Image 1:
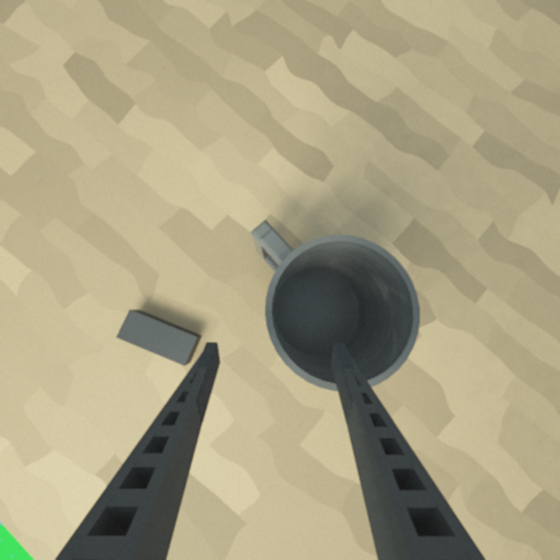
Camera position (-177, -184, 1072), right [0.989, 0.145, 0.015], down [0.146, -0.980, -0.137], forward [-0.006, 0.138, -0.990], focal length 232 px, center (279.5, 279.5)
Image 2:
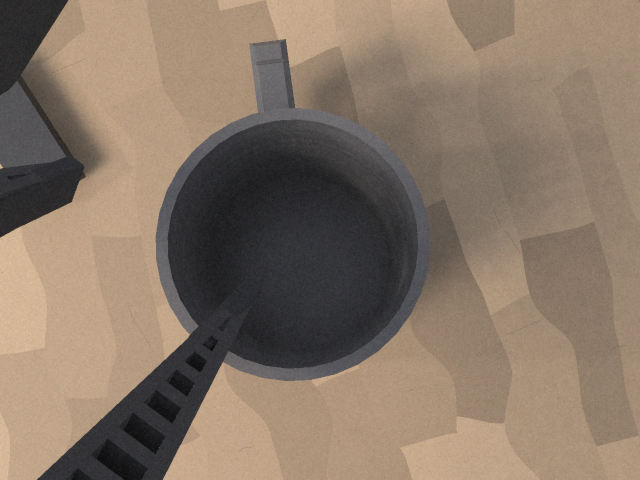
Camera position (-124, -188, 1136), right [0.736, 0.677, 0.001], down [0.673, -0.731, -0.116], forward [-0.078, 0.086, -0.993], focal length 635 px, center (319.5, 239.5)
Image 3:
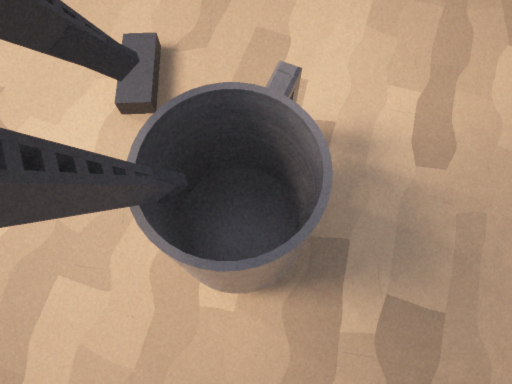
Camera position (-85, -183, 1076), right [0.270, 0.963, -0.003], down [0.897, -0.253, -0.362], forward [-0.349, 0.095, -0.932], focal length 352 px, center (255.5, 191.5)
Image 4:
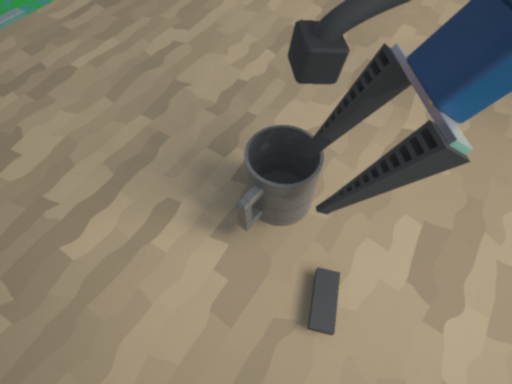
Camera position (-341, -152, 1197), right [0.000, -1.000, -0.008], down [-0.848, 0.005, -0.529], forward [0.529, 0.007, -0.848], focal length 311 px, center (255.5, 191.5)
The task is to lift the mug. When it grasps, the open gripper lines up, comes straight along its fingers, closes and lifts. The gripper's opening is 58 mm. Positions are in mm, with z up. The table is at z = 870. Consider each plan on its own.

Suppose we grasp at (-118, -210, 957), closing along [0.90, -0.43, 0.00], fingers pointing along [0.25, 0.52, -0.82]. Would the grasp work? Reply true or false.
false

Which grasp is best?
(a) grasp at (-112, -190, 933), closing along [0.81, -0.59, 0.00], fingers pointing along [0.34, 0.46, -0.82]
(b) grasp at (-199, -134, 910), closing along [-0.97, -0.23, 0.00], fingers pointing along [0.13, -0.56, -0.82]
(a)

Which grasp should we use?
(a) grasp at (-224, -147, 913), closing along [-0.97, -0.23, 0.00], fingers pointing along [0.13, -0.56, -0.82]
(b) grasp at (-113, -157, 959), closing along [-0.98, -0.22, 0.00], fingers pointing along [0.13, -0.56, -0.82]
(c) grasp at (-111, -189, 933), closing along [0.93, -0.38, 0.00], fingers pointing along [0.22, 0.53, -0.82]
(c)

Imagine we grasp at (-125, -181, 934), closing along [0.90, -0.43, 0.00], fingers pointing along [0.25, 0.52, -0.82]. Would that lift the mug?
Yes.
